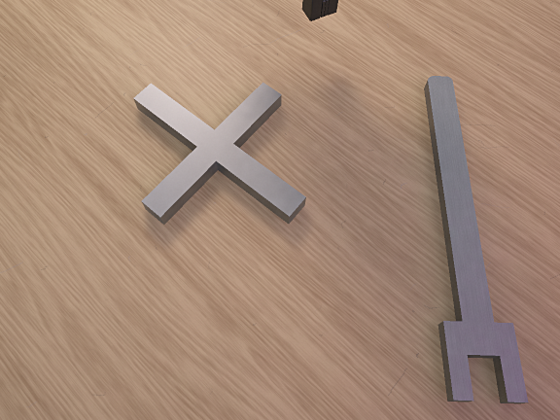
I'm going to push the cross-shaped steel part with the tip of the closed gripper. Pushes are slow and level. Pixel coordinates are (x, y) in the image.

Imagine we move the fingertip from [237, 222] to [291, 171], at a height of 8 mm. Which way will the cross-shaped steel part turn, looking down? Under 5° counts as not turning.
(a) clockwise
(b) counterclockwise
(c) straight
b
